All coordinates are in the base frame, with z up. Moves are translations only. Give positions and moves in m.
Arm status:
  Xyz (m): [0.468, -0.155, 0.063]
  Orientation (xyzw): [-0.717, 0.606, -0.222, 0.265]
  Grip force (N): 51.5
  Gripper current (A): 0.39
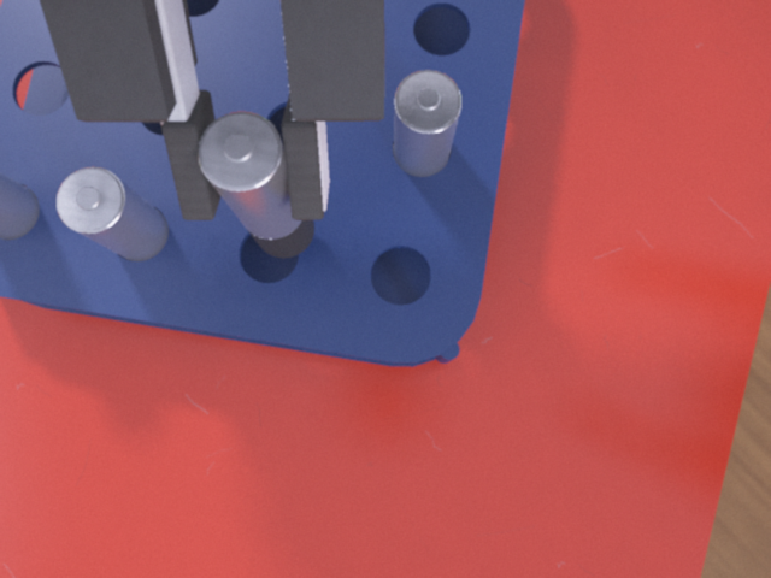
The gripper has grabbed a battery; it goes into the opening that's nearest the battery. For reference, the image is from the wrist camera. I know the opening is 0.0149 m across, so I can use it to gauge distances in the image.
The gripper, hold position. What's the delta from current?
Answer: [0.000, 0.000, 0.000]
